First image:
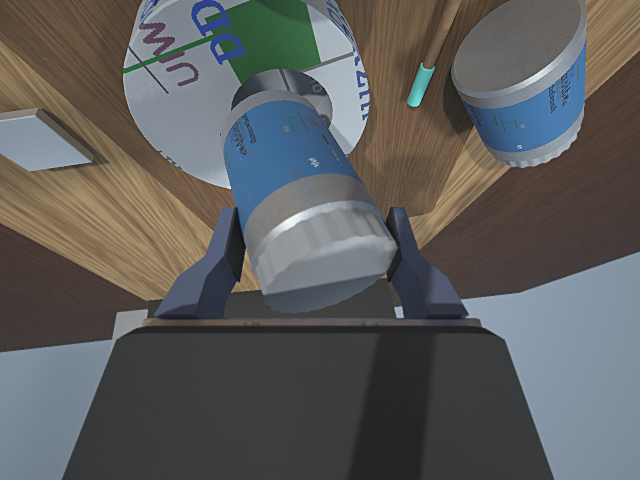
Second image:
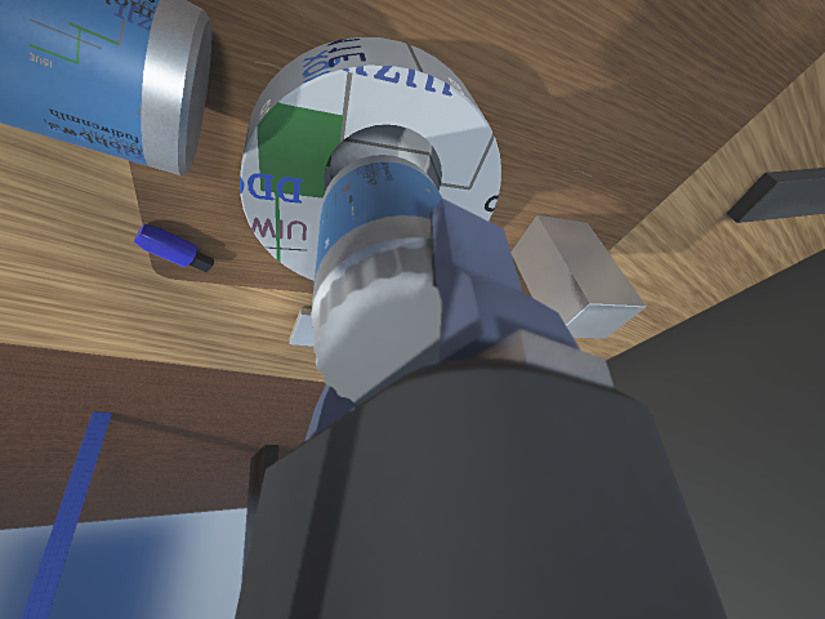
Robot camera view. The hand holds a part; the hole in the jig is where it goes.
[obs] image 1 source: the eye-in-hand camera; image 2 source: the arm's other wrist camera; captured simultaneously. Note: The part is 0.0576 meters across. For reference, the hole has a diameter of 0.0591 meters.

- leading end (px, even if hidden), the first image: [273, 140]
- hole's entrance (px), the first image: [283, 118]
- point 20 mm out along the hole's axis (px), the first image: [286, 143]
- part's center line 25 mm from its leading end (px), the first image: [285, 168]
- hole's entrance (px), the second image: [384, 184]
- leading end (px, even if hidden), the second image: [382, 216]
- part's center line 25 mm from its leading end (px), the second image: [388, 240]
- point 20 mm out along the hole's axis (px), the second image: [390, 209]
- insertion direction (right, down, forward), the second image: [-0.18, -0.80, 0.57]
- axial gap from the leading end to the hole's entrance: 17.0 mm
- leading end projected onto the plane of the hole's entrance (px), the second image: [378, 194]
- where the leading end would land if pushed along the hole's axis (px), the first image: [271, 118]
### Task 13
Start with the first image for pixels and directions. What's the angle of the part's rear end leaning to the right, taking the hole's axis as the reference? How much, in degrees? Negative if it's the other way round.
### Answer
+12
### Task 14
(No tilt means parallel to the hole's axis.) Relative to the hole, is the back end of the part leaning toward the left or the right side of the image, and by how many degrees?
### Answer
Toward the right side, 12 degrees
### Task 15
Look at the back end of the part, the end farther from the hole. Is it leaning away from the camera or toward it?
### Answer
Toward it
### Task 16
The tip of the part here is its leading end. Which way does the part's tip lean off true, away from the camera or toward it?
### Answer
Away
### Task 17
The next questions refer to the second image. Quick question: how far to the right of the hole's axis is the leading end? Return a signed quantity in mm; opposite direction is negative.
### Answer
-4.3
